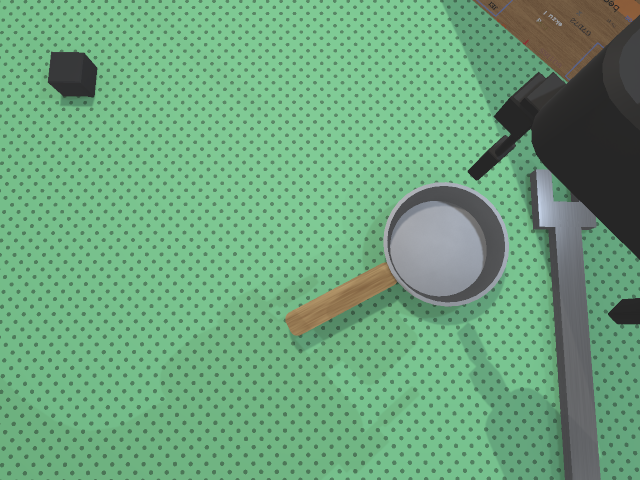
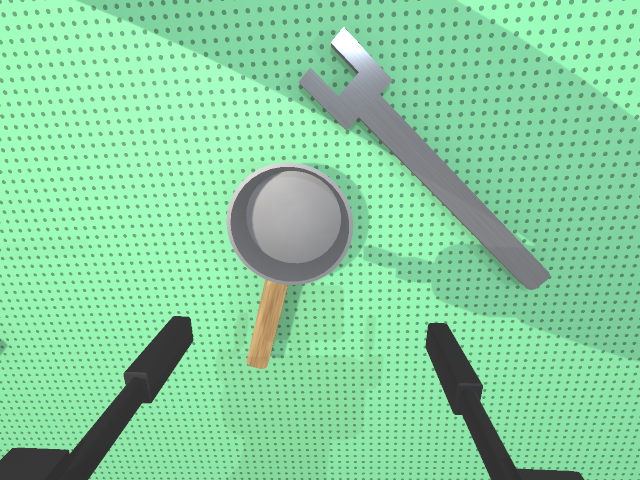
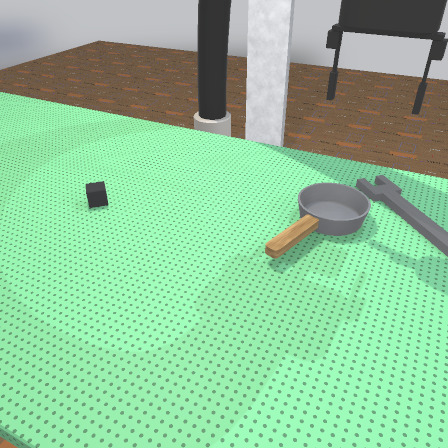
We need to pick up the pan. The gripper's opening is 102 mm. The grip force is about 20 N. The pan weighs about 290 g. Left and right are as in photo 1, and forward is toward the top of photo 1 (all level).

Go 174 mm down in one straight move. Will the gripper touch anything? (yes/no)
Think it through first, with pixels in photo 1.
Path of the gripper's tip: [548, 238] to [460, 270]
Height above the table: 189 mm to 16 mm
Nothing is in the way.
Answer: no
